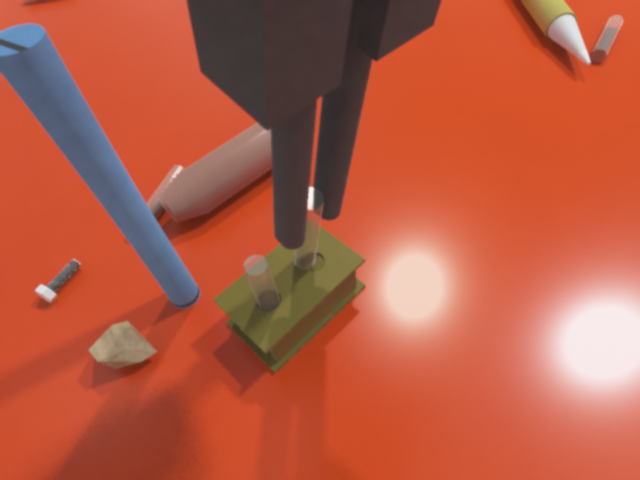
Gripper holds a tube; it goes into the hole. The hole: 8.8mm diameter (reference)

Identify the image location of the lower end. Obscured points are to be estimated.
[304, 261]

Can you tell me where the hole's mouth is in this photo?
[312, 261]

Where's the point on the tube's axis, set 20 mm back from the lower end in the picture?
[306, 236]

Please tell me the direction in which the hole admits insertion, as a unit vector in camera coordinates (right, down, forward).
[0.09, 0.59, 0.80]

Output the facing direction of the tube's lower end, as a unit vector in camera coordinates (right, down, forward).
[-0.07, 0.49, 0.87]

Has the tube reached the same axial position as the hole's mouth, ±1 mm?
Yes

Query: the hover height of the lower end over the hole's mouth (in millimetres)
0.9

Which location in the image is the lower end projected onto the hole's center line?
[312, 260]

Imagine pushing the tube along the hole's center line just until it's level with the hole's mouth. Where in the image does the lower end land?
[304, 262]

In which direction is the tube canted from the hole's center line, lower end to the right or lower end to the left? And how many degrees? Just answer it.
7.8° left

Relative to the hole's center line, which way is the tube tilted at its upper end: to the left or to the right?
Right

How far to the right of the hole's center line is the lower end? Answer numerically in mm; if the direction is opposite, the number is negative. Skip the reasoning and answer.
-3.2

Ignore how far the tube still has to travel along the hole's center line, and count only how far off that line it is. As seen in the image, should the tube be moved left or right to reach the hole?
Right

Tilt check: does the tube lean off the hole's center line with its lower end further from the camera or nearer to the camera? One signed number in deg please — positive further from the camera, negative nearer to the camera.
8.7

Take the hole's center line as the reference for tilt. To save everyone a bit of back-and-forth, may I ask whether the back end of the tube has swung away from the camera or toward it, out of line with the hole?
Toward
